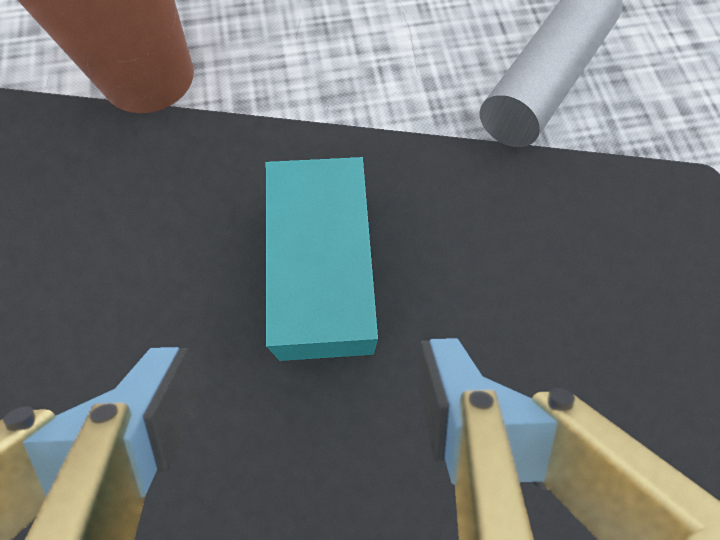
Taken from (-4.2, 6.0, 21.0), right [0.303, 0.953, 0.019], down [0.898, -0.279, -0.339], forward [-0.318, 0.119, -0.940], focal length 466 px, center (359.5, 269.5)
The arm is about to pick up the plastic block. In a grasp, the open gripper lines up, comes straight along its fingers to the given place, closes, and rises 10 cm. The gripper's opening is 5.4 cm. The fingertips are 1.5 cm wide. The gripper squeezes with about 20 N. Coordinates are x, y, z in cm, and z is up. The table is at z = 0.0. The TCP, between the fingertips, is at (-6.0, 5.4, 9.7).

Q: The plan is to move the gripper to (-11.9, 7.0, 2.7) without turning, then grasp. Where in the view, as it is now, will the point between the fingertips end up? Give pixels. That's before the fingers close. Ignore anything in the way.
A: (320, 245)

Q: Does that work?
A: Yes
